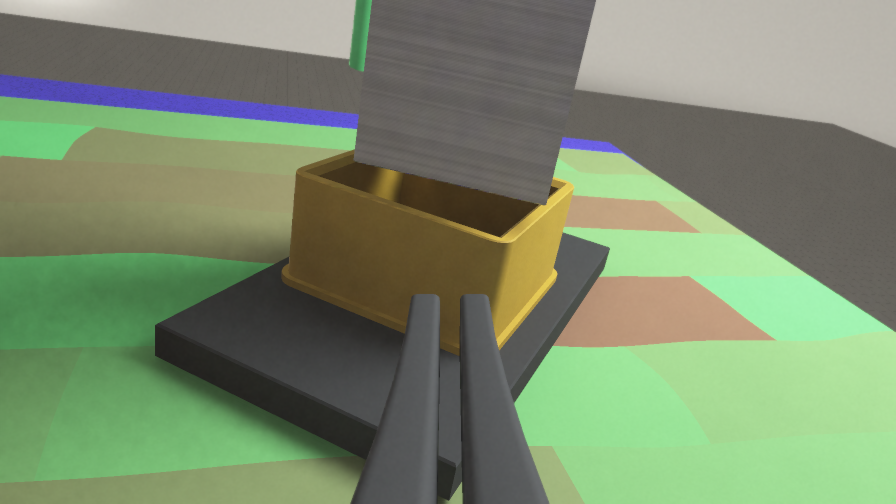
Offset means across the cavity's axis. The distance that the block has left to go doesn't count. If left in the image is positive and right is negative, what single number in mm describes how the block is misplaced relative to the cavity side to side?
-5.5 mm
